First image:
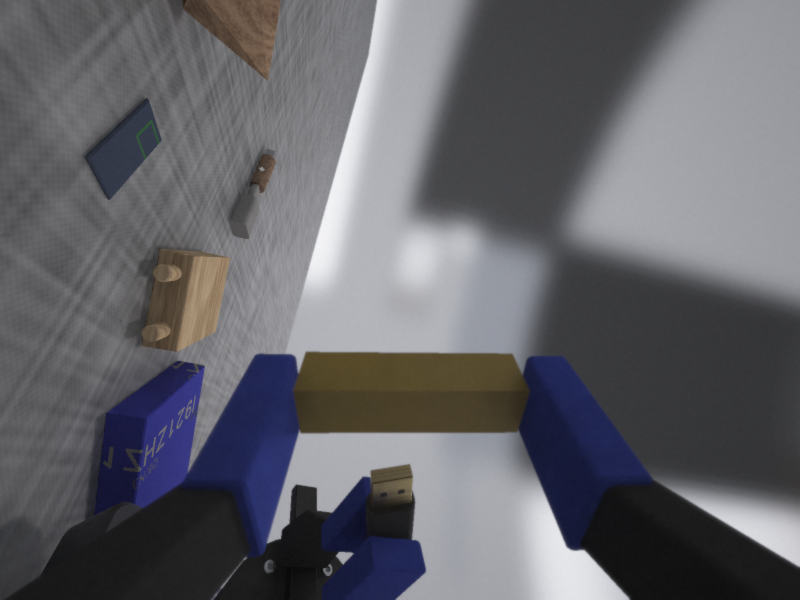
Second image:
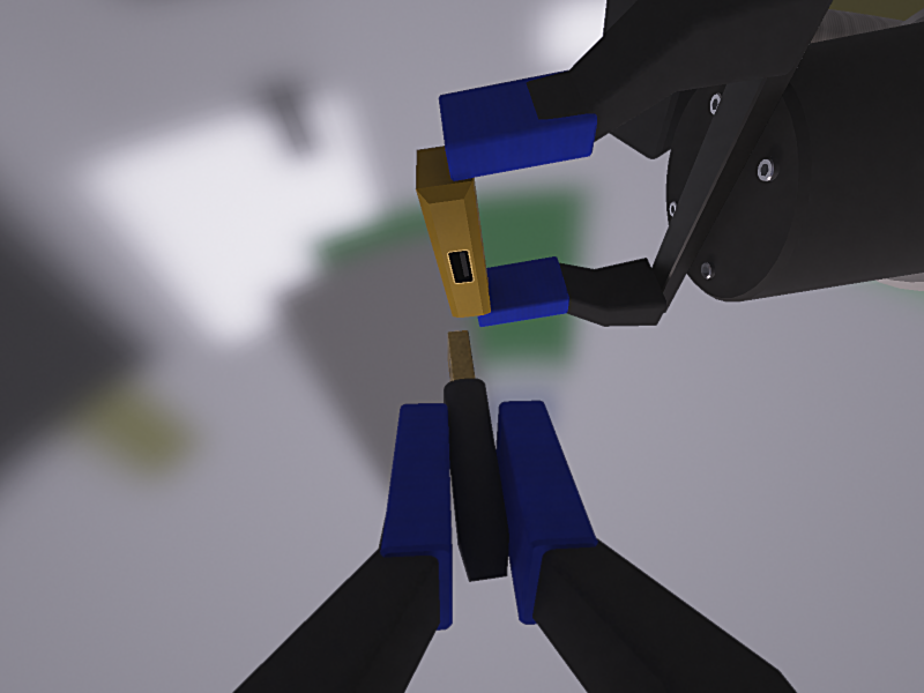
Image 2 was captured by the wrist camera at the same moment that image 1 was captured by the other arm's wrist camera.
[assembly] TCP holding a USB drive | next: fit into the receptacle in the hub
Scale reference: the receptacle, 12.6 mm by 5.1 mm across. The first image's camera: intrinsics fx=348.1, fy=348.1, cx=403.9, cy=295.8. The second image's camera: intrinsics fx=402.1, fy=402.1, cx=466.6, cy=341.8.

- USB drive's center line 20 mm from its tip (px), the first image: (390, 515)
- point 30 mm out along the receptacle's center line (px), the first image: (401, 487)

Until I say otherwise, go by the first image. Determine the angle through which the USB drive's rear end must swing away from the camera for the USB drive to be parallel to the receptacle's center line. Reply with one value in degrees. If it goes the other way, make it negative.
+4

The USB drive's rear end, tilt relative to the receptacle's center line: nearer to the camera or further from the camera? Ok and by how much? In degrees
4 degrees nearer
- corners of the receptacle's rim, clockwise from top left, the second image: (447, 252), (467, 249), (473, 281), (455, 283)

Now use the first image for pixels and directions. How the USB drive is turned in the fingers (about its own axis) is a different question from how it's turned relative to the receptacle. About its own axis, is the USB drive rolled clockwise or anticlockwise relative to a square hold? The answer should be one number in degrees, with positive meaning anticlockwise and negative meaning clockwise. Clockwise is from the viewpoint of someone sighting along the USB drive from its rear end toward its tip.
0

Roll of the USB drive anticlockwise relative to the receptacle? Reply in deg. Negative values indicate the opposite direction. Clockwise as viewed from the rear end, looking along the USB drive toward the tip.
-10
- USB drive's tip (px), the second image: (457, 344)
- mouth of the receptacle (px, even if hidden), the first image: (405, 418)
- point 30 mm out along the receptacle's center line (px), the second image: (466, 369)
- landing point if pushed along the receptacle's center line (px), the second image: (453, 260)

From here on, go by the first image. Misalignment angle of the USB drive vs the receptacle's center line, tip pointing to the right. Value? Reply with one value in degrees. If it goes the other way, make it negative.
0
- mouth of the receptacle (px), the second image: (461, 267)
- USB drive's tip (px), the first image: (391, 473)

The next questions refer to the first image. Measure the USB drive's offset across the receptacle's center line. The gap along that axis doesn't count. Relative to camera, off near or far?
Far
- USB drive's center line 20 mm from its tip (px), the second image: (468, 429)

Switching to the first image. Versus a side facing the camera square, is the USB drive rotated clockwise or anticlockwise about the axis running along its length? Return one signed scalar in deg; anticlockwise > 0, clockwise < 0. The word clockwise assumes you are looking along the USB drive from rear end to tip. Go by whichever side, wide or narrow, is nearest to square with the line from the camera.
-12
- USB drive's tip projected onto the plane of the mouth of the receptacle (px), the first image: (393, 413)
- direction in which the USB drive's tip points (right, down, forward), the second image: [-0.12, -0.85, 0.51]

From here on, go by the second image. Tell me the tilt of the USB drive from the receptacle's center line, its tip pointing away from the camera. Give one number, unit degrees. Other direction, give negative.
+1

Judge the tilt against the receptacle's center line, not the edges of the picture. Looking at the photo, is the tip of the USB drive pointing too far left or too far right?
It's pointing too far left.

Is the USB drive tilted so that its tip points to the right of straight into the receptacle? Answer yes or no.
no
